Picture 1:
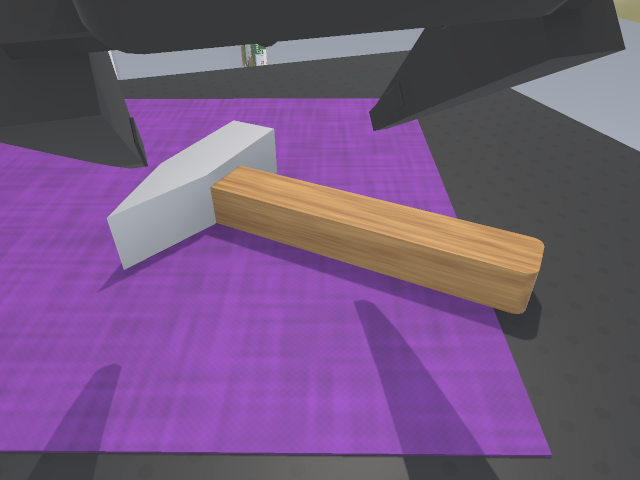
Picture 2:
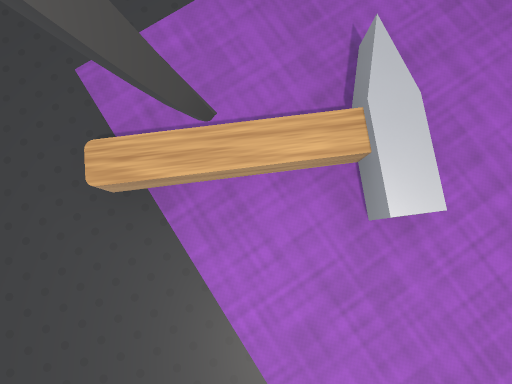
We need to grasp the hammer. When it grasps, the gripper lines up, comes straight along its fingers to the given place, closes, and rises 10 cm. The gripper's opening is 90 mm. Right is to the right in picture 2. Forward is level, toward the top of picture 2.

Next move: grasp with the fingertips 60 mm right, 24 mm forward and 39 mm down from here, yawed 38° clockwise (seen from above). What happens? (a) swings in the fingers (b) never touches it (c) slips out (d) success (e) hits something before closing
a
